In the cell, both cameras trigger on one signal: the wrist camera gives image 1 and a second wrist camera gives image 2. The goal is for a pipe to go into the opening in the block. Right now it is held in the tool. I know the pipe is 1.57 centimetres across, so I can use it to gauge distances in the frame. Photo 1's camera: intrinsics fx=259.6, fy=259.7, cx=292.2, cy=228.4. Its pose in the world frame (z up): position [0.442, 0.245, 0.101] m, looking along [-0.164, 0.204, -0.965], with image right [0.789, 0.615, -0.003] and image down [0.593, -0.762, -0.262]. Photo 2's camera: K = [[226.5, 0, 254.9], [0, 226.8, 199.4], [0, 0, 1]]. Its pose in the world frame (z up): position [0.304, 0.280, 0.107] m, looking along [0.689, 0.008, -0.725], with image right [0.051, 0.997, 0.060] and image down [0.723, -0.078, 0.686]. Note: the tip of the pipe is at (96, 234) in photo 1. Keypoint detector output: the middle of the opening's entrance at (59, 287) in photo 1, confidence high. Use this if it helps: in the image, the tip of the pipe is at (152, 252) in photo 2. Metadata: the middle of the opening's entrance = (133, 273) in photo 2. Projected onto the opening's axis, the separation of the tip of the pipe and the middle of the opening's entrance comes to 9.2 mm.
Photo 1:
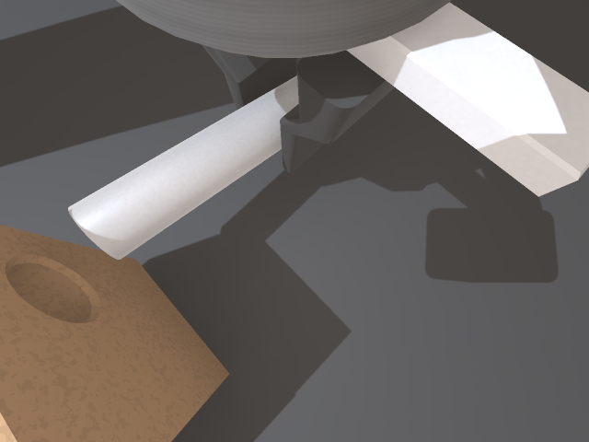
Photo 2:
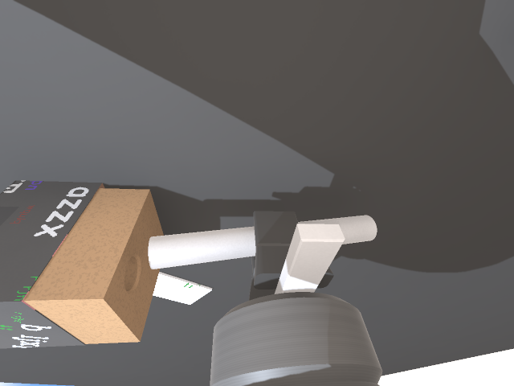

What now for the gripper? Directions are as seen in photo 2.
Tilt the pipe's rear end 7.1° down in the image and 5.9° towards the camera, pivoting on its tip. Shift the pipe 9.7 mm down in the image and 4.3 mm away from the camera. Then slide it straight in.
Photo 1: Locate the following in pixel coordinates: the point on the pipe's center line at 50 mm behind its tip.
(259, 131)
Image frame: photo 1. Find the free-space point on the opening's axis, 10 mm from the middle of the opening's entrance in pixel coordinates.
(101, 253)
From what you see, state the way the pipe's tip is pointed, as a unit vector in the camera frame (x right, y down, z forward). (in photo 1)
[-0.72, 0.61, -0.33]
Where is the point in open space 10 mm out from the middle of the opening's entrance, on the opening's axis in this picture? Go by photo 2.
(154, 273)
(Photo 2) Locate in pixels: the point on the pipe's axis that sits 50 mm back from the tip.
(251, 241)
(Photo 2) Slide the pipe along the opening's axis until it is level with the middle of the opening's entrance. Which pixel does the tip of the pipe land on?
(132, 252)
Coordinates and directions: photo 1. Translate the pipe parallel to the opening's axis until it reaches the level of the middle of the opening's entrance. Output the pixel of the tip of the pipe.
(62, 261)
